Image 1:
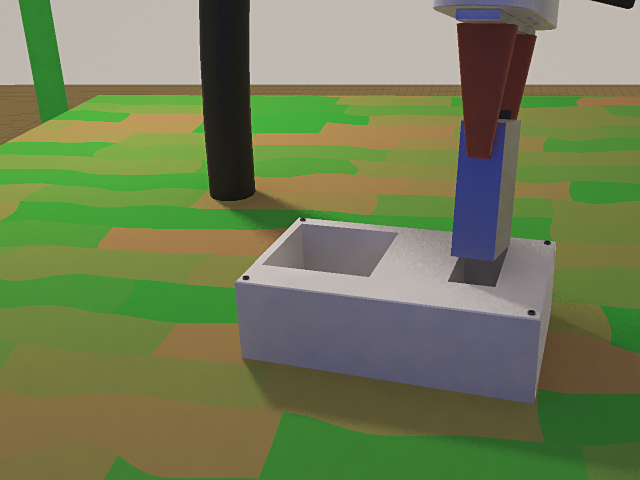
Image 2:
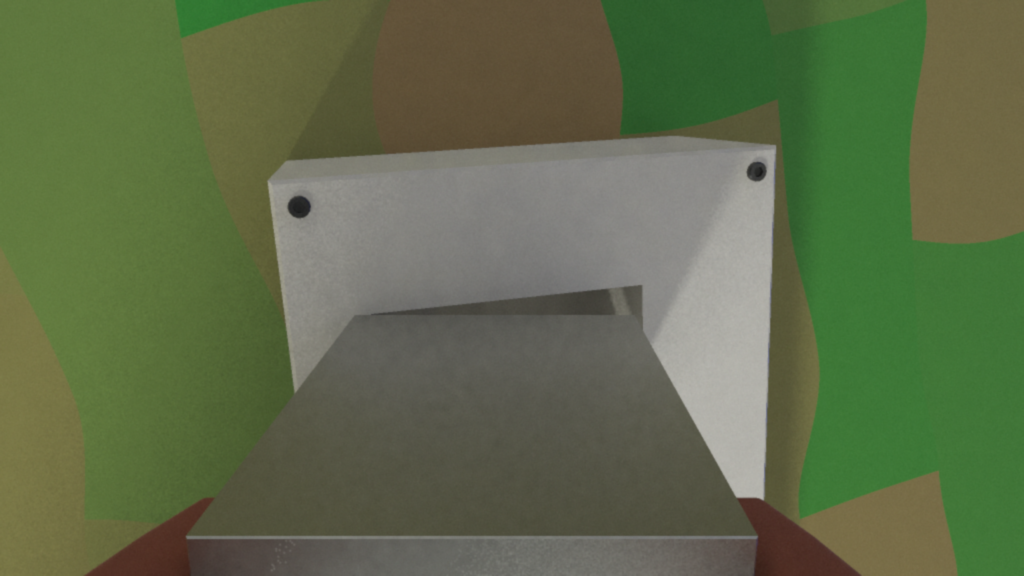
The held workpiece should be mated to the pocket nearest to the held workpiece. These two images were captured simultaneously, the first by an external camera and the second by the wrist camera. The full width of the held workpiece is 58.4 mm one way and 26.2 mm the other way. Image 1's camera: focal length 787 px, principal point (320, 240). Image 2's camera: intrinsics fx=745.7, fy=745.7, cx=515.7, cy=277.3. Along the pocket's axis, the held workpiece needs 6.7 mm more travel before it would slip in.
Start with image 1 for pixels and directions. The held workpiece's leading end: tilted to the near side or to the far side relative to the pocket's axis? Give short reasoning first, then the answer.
If it were straight, the held workpiece would be seen about 66° from end-on
It's seen about 79° from end-on
Its tail end leans 79 - 66 = 13° to the far side, so its leading end points to the near side
Answer: Near side
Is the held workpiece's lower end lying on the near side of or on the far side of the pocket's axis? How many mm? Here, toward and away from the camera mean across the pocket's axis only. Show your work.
Image 1: leading end at (481, 250), pocket at (479, 263)
Image 2: leading end at (494, 373), pocket at (515, 360)
Let g be the gap along the axis, d the offset away from image 1's camera, and s the offset to the right in image 1
s ≈ 0.9 mm
In image 1 it looks 8.5 mm out along the axis: 0.91 g + 0.42 d = 8.5
In image 2 it looks -5.2 mm across the axis (right is positive): -0.93 d + 0.36 s = -5.2
Solving: g = 6.6 mm, d = 5.9 mm
Answer: 5.9 mm to the far side
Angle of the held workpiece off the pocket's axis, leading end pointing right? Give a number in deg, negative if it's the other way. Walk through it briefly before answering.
Leading end at (481, 250)
50 mm back along its center line: (488, 172)
If it were straight, that would be at (484, 175)
The difference has a component of 3.5 px right
At about 1.65 px/mm, that's 3.5 / 1.65 = 2.1 mm
Its tail end leans asin(2.1 / 50) = 2° that way, so its leading end points left
Answer: -2
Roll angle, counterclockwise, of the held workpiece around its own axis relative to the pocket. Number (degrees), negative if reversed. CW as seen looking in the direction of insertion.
-3
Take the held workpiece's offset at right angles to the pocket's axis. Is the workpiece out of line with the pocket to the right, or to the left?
right
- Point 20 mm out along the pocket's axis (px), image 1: (480, 234)
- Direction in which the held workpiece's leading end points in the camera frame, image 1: [-0.04, 0.98, 0.19]
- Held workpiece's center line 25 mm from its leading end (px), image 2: (491, 422)
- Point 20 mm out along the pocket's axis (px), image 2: (537, 393)
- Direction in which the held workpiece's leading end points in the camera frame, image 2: [0.00, -0.23, 0.97]
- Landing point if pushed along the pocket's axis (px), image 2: (489, 363)
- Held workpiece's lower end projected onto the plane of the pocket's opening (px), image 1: (481, 259)
